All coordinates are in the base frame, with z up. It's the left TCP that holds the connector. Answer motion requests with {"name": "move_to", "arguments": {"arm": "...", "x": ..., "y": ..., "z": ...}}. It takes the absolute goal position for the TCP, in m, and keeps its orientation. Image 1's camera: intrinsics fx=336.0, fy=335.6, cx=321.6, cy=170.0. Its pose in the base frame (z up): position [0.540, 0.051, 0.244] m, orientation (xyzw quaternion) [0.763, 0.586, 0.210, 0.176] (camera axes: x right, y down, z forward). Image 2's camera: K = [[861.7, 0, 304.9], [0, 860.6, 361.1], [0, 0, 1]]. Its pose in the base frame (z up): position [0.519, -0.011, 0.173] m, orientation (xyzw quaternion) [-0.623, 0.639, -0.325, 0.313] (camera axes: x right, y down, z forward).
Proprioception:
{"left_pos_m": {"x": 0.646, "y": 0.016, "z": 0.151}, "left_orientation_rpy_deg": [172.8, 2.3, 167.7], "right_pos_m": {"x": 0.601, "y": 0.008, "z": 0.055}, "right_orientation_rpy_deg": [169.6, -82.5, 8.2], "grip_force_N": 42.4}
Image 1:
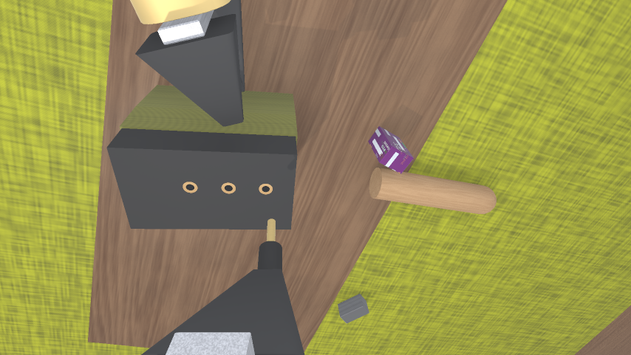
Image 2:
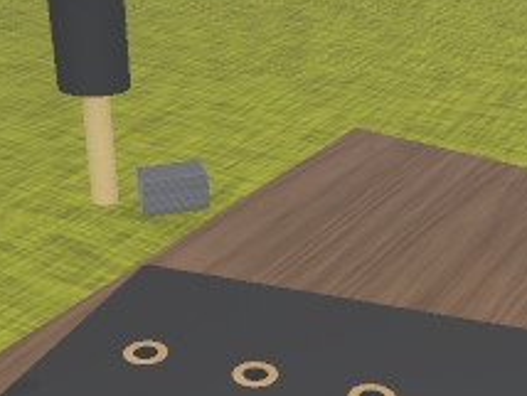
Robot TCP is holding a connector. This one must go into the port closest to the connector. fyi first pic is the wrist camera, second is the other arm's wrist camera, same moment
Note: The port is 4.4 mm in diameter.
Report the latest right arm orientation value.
[169.6, -82.5, 8.2]

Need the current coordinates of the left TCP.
{"x": 0.646, "y": 0.016, "z": 0.151}

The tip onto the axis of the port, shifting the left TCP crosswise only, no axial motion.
{"name": "move_to", "arguments": {"arm": "left", "x": 0.647, "y": 0.012, "z": 0.151}}
